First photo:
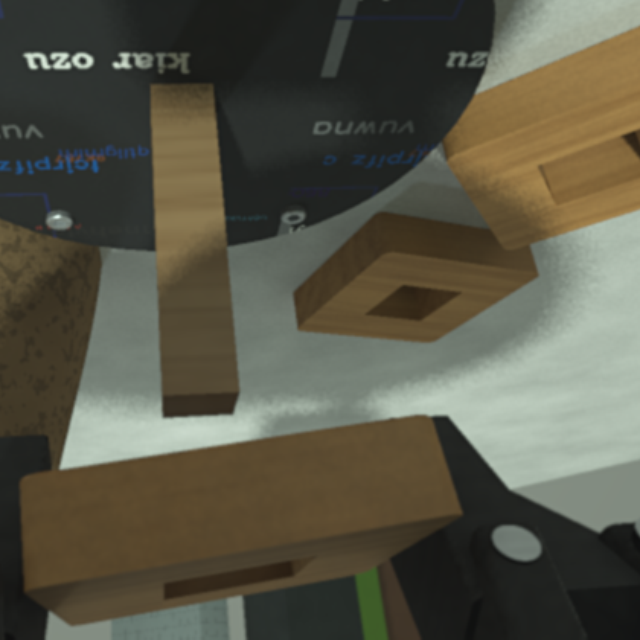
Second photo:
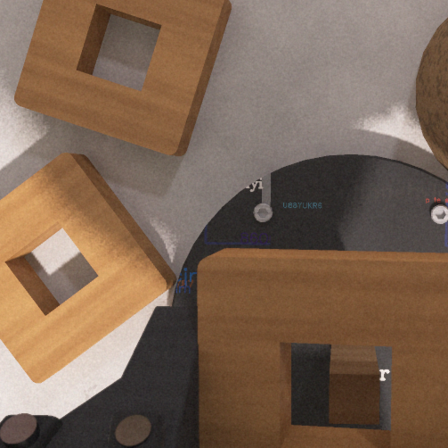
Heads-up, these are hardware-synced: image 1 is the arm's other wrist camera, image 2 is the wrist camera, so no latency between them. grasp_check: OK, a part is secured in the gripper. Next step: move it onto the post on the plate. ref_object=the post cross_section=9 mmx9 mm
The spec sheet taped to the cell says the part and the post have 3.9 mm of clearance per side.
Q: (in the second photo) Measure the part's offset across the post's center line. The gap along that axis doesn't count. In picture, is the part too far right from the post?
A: No
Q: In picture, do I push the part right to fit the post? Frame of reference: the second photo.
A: Yes
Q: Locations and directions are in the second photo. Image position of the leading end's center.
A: [341, 377]
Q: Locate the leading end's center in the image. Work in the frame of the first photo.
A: [220, 491]
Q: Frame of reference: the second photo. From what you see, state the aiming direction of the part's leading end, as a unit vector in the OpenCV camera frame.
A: [0.12, -0.07, 0.99]
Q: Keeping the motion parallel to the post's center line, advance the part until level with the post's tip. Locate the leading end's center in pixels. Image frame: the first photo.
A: [215, 420]
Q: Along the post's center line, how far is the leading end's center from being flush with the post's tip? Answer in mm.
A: 9 mm
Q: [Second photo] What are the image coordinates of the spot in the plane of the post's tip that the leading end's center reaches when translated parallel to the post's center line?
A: [341, 362]
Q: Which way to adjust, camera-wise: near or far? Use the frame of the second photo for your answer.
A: Far.
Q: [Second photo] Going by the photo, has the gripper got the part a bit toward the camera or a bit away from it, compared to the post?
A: A bit toward the camera, 7 mm.
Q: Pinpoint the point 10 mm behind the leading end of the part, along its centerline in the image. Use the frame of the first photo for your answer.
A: [235, 577]
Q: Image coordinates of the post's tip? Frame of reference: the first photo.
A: [199, 405]
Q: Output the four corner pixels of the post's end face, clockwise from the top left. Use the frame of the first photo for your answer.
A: [162, 395], [240, 391], [233, 414], [162, 418]
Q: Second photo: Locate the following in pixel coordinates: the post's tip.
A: [354, 399]
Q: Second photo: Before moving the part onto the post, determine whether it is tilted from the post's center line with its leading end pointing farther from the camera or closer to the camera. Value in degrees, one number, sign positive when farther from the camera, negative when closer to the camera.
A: -1
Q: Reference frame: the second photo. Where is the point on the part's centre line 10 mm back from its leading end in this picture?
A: [334, 399]
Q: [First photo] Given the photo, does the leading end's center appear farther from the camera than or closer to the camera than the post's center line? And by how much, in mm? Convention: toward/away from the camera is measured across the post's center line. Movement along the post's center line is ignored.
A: 7 mm farther
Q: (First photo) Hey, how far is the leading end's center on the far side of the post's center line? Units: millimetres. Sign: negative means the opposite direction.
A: 7
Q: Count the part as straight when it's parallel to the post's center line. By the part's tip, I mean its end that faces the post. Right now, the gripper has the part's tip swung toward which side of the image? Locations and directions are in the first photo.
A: Left
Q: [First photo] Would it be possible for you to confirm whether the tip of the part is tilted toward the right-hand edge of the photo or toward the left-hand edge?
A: It is tilted toward the left-hand edge.
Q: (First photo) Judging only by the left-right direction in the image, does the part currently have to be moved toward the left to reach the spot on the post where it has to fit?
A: Yes
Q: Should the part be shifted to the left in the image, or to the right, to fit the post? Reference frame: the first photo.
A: It should be shifted to the left.
